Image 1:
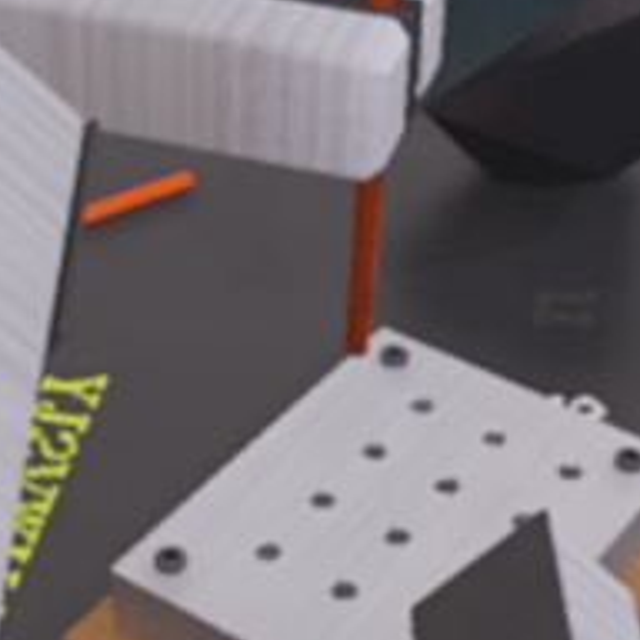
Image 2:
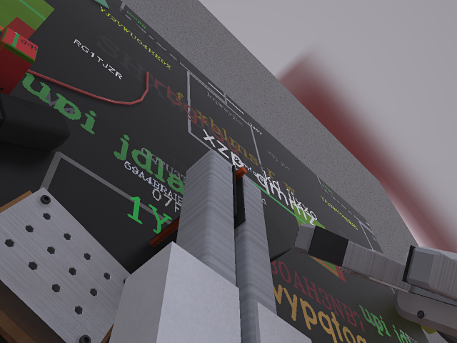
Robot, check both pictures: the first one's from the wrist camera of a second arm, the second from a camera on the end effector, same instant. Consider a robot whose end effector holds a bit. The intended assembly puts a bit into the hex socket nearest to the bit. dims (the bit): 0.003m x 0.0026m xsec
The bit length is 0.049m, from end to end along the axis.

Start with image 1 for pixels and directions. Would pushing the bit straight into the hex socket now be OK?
Not yet. Roll the bit 17° clockwise, as seen from its tail end. Then push it straight in.
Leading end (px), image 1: [356, 351]
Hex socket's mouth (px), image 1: [343, 589]
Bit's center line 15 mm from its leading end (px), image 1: [364, 246]
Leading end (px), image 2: [152, 244]
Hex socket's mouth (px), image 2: [94, 291]
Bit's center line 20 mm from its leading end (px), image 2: [187, 215]
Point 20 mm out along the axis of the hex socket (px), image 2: [123, 268]
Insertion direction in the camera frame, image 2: [-0.71, 0.60, 0.38]
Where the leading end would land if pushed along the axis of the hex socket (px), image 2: [94, 292]
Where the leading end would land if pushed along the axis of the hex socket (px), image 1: [343, 590]
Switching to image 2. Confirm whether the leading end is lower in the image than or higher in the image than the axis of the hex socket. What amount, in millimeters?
Lower, 0.1 mm
